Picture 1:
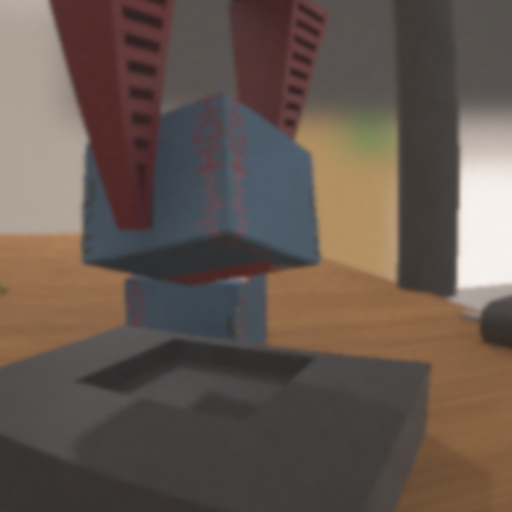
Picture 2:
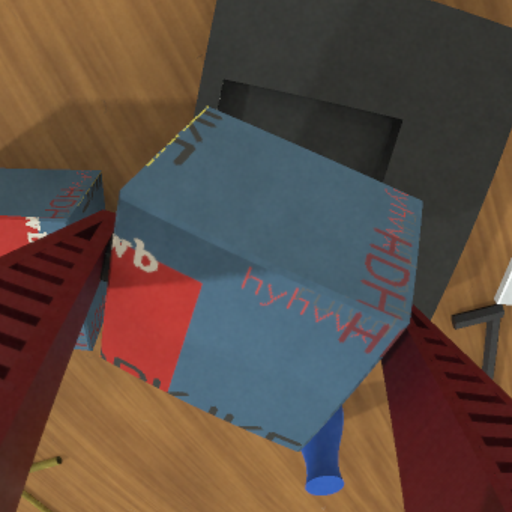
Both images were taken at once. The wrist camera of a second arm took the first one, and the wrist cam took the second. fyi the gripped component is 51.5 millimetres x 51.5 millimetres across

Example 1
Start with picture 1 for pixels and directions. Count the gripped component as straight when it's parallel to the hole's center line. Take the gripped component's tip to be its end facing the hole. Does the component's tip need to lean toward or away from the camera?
It needs to lean away from the camera.
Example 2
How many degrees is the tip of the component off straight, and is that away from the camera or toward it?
20°, toward the camera
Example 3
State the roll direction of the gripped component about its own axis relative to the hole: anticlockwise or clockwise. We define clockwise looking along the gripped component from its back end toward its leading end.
clockwise
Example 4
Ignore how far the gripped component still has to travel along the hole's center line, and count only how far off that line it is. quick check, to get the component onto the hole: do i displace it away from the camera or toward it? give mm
toward the camera, 5.4 mm
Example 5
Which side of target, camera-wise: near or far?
Far.
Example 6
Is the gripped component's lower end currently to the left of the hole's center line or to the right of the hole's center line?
right
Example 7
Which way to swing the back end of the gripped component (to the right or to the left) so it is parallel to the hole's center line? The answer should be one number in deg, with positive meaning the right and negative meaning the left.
1
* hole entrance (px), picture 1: (201, 370)
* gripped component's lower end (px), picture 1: (205, 265)
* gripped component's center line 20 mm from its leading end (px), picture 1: (203, 200)
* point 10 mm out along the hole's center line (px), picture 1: (201, 338)
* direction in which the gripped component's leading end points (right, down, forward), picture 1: [0.06, 0.96, -0.28]
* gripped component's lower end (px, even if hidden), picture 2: (279, 235)
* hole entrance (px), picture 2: (293, 183)
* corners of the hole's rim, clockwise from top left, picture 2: (223, 79), (403, 119), (351, 271), (191, 242)
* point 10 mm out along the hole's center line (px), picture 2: (296, 198)
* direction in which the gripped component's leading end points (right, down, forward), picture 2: [0.32, -0.48, 0.82]
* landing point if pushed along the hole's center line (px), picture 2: (274, 184)
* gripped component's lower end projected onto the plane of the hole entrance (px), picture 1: (207, 365)
